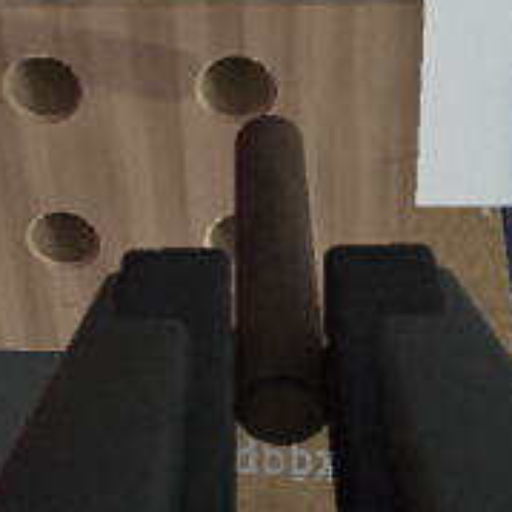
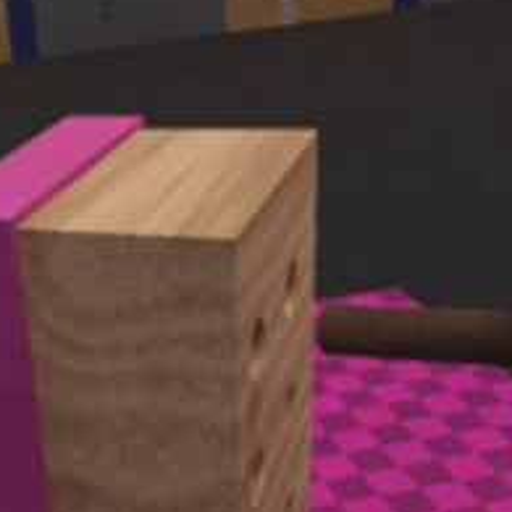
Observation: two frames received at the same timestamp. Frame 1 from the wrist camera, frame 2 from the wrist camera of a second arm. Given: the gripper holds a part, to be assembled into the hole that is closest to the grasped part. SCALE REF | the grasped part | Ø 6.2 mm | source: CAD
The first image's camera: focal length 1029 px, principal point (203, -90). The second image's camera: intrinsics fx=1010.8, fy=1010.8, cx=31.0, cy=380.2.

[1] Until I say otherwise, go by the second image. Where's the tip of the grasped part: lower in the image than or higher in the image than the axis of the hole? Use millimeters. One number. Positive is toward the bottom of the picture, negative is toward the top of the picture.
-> -3
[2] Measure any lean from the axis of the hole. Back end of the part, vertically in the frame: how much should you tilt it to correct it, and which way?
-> 2°, down
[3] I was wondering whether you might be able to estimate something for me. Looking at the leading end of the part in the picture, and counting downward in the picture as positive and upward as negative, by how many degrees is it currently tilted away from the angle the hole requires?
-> +2°
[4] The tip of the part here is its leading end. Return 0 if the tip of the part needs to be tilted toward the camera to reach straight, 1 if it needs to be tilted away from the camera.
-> 0
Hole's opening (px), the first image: (235, 89)
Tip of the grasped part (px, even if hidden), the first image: (268, 140)
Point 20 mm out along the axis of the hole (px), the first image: (225, 233)
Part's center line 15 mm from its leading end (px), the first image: (274, 256)
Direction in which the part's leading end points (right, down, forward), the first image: [0.03, -0.39, 0.92]
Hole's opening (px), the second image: (257, 348)
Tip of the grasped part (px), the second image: (321, 329)
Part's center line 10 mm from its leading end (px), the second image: (409, 334)
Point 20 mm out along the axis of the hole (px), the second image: (428, 364)
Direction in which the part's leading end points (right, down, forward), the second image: [-0.88, -0.08, 0.46]
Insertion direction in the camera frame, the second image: [-0.90, -0.11, 0.42]
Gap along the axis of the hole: 8 mm
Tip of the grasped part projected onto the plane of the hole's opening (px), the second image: (257, 323)
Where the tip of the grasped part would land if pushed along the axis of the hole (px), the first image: (270, 91)
